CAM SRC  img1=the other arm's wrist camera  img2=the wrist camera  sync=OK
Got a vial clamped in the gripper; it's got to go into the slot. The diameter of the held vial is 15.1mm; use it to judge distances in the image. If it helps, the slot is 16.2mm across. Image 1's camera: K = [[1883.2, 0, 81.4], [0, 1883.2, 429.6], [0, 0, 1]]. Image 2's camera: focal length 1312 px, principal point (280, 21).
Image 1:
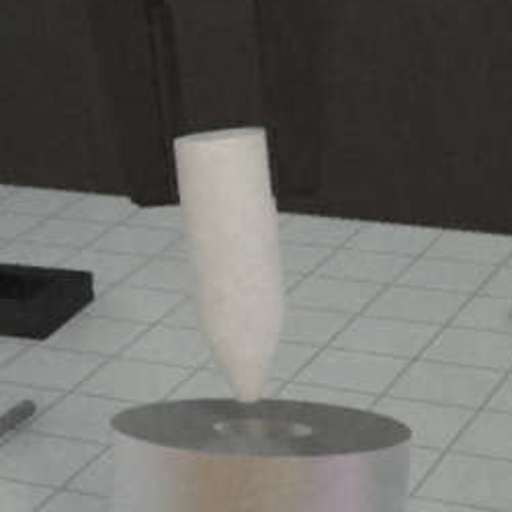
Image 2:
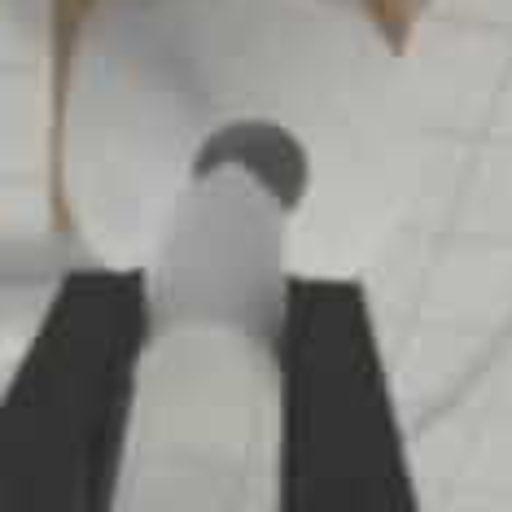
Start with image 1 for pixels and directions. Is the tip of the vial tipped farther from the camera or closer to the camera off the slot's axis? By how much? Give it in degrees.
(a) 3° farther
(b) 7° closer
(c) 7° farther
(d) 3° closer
a
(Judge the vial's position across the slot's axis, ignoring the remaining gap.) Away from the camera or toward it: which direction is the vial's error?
Away from the camera.
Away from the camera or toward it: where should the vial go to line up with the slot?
Toward it
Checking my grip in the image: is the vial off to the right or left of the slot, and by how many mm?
Left, 2 mm
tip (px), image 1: (249, 399)
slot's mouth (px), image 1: (262, 428)
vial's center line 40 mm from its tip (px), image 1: (223, 158)
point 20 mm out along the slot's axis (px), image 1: (267, 307)
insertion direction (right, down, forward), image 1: [-0.02, 0.98, 0.20]
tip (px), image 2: (232, 174)
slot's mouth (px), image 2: (251, 174)
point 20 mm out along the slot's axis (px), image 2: (264, 242)
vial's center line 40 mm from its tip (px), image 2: (210, 360)
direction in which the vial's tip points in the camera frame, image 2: [0.02, -0.39, 0.92]
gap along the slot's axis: 4 mm
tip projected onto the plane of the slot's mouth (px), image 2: (230, 161)
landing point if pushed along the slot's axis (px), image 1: (248, 425)
